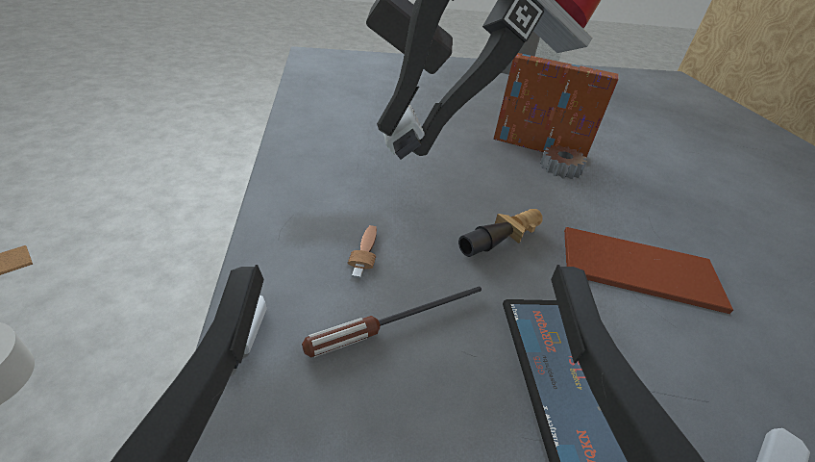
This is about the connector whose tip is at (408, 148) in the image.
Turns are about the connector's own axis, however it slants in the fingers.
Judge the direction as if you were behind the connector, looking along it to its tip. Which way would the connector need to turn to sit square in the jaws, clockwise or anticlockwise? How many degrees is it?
Clockwise, 19°
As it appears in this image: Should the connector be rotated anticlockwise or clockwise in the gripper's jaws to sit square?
Anticlockwise
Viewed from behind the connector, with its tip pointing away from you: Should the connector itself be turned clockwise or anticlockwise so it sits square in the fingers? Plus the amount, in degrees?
Clockwise, 19°
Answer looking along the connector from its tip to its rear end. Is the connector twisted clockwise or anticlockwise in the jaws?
Clockwise
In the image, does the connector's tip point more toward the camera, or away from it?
Toward
